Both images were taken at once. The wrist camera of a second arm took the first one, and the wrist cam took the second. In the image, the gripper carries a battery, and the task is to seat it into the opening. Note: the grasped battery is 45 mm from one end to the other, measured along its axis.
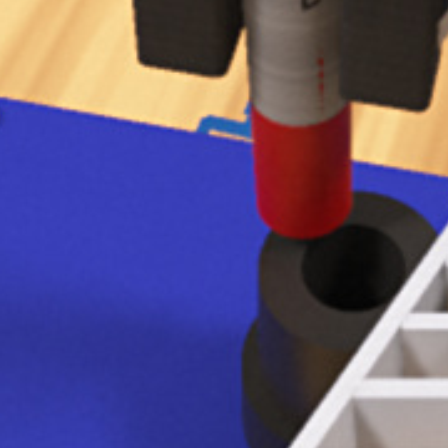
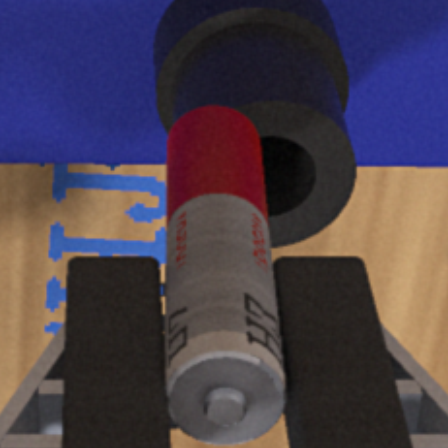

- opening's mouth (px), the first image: (353, 267)
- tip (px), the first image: (304, 202)
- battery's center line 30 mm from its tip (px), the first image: (297, 7)
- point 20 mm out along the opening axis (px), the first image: (360, 153)
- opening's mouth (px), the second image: (267, 177)
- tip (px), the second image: (213, 144)
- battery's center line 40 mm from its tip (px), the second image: (223, 372)
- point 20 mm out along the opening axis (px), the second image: (286, 283)
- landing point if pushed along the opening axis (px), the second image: (211, 134)
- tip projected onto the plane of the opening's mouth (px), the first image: (304, 213)
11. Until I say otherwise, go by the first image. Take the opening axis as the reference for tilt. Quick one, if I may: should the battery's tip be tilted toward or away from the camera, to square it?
Away
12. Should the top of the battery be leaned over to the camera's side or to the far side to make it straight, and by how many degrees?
To the camera's side, 3 degrees.
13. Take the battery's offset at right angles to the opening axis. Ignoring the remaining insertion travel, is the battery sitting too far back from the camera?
Yes.
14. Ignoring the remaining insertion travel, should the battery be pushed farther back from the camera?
No.
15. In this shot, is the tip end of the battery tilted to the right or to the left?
It's tilted to the right.
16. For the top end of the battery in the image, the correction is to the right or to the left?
right
